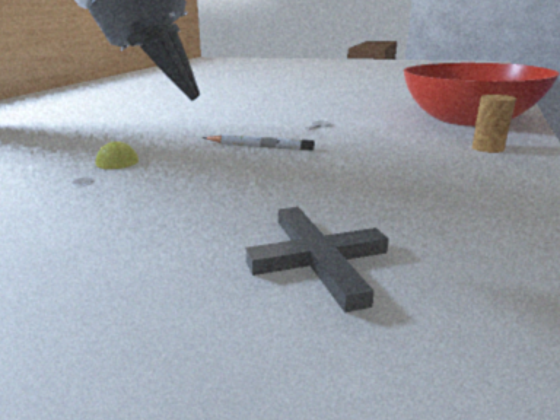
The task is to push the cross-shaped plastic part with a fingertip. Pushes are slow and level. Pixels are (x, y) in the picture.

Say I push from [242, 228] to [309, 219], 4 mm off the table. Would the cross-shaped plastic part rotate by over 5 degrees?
Yes.

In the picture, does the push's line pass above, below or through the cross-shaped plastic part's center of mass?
Above it

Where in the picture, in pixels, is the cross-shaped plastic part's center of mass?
[317, 250]
